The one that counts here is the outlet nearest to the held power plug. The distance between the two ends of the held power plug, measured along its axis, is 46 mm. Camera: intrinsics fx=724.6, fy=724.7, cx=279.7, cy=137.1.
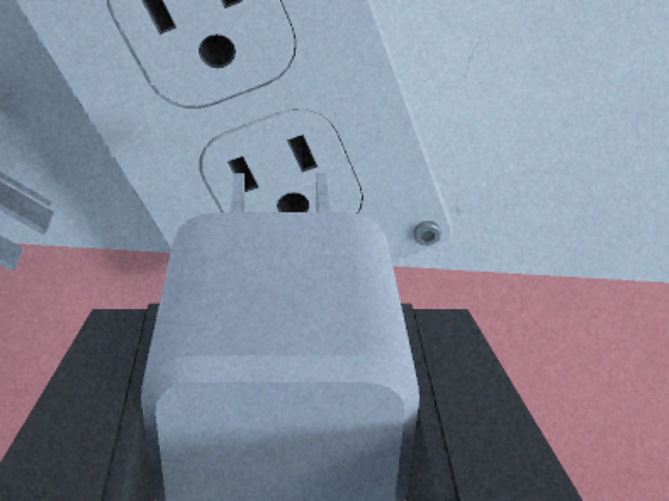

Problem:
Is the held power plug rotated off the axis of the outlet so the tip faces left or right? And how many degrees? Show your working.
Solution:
Tip at x=280, y=215
30 mm back along its center line: x=280, y=353
If it were straight, that would be at x=285, y=359
The difference has a component of 4.6 px left
At about 7.99 px/mm, that's 4.6 / 7.99 = 0.6 mm
Its back end leans asin(0.6 / 30) = 1° that way, so its tip points right
So: 1° right
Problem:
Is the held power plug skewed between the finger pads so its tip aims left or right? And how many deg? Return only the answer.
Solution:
0°
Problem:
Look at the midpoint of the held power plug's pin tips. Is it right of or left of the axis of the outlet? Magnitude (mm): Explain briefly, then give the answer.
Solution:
Tip at x=280, y=215, outlet at x=282, y=183
Gap along the axis ≈ 26.8 mm
Pushed straight in, it lands at x=277, y=131
Its miss has a component of 3.2 px left
Scale that way ≈ 5.07 px/mm
Offset = 3.2 / 5.07 = 0.6 mm
So: 0.6 mm left
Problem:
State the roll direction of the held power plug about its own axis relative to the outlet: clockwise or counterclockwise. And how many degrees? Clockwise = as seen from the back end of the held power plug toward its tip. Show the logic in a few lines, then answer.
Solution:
Across its tip, its midline runs from x=236, y=215 to x=324, y=215
Matched to the outlet, that would run from x=239, y=228 to x=321, y=201
So it's rolled about 22° clockwise
So: 22° clockwise
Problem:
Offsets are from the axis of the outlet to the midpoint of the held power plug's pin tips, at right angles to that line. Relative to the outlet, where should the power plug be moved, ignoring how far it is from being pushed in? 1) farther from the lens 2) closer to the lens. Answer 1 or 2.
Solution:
1
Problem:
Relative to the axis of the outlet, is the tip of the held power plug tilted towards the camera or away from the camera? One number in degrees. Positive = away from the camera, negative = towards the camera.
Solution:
2
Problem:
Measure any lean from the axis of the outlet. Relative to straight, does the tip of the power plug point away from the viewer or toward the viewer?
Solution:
away
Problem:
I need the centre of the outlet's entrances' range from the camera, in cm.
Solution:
14.6 cm
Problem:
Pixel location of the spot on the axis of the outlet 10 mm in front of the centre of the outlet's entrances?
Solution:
x=283, y=213
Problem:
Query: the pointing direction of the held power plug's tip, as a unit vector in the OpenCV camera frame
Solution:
[0.00, -0.48, 0.88]
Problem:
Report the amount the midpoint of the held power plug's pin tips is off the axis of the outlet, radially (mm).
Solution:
12.4
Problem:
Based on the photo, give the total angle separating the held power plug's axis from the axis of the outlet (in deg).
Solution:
2
